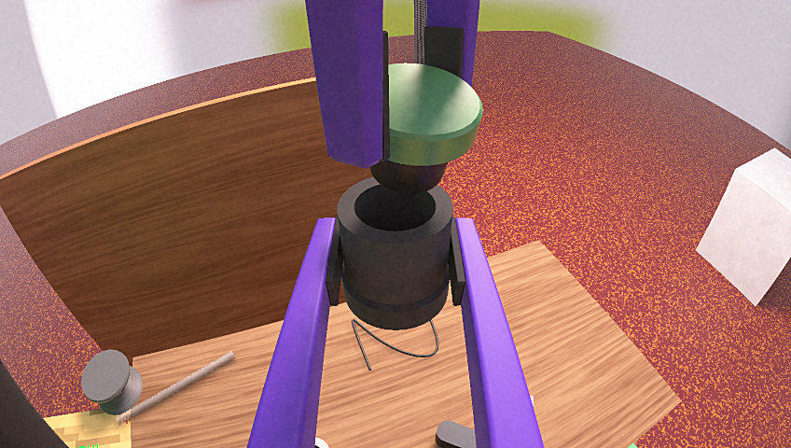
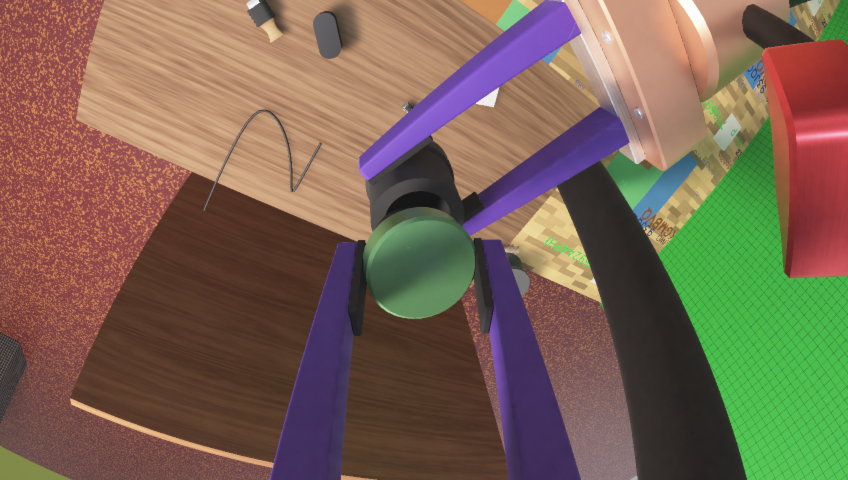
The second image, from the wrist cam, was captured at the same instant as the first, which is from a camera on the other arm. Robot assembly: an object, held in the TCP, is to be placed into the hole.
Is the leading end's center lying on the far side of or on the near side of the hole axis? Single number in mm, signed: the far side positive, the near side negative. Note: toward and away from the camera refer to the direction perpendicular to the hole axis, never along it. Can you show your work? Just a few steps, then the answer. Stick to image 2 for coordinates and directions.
Image 2: leading end at (404, 238), hole at (418, 220)
Image 1: leading end at (406, 166), hole at (395, 204)
Let g be the gap along the axis, d the offset away from image 2's camera, and s the offset to the right in image 2
s ≈ -6.1 mm
In image 2 it looks 5.0 mm out along the axis: 0.56 g + 0.83 d + 0.03 s = 5.0
In image 1 it looks 11.4 mm out along the axis: 0.81 g + 0.28 d - 0.52 s = 11.4
Solving: g = 10.4 mm, d = -0.8 mm
Final answer: -0.8
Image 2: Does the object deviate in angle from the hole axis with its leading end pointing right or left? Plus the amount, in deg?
Left, 10 deg
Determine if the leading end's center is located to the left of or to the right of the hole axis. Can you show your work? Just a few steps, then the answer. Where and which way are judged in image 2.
Leading end at (404, 238), hole at (418, 220)
Gap along the axis ≈ 10.5 mm
Pushed straight in, it lands at (401, 221)
Its miss has a component of 16.5 px left
Scale that way ≈ 2.72 px/mm
Offset = 16.5 / 2.72 = 6.1 mm
Final answer: Left
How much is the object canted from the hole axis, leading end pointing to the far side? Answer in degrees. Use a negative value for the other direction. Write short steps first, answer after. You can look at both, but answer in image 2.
Leading end at (404, 238)
20 mm back along its center line: (419, 263)
If it were straight, that would be at (410, 276)
The difference has a component of 9.4 px to the near side
At about 2.46 px/mm, that's 9.4 / 2.46 = 3.8 mm
Its rear end leans asin(3.8 / 20) = 11° that way, so its leading end points to the far side
Final answer: +11
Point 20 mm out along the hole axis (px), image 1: (394, 145)
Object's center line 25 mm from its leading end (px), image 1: (416, 96)
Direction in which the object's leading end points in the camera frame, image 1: [-0.08, 0.60, 0.80]
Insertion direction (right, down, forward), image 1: [0.01, 0.78, 0.63]
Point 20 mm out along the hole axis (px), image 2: (425, 253)
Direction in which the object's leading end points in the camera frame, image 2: [-0.27, -0.39, 0.88]
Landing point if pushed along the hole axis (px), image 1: (406, 195)
